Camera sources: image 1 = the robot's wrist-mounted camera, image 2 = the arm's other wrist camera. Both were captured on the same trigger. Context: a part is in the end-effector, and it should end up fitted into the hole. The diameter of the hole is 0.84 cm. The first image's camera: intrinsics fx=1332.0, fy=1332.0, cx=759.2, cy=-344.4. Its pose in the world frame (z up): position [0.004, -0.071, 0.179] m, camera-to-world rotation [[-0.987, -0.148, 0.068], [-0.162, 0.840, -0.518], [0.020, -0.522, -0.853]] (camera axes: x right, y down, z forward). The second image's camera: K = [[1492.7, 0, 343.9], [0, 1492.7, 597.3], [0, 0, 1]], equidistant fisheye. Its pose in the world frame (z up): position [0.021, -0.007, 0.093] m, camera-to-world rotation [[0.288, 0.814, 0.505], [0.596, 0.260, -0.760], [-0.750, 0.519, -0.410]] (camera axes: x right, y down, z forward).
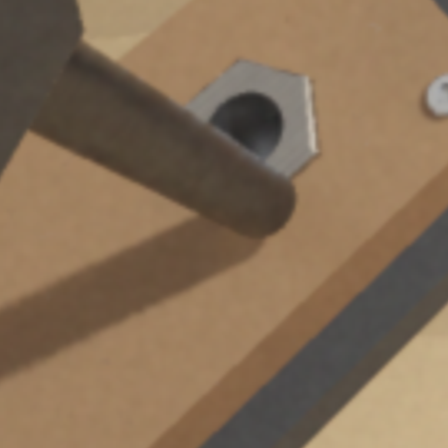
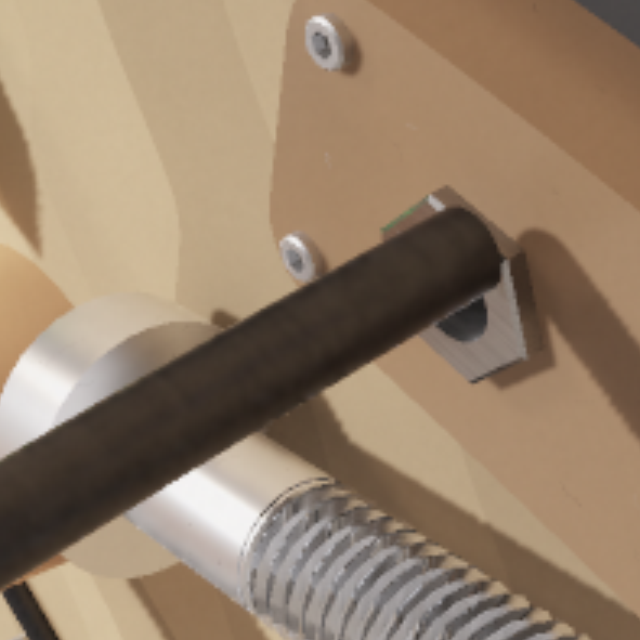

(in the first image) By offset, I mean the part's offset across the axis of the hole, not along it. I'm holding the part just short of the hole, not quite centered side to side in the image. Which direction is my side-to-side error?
Rightward.

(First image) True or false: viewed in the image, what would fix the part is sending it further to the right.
False

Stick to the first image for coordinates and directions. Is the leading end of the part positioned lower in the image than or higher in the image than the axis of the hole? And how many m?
Lower, 0.0078 m

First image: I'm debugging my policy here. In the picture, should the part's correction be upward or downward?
Upward
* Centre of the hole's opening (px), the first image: (244, 131)
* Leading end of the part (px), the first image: (263, 204)
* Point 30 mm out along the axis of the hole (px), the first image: (139, 57)
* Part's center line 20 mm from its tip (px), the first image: (197, 166)
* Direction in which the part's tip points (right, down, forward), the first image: [-0.02, 0.52, 0.85]
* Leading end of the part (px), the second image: (468, 249)
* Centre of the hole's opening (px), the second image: (448, 294)
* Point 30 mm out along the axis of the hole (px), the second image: (129, 484)
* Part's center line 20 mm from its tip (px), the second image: (246, 376)
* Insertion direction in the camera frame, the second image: [0.75, -0.52, 0.41]
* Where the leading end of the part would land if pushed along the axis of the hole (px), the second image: (491, 236)
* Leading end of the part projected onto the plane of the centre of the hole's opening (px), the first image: (270, 207)
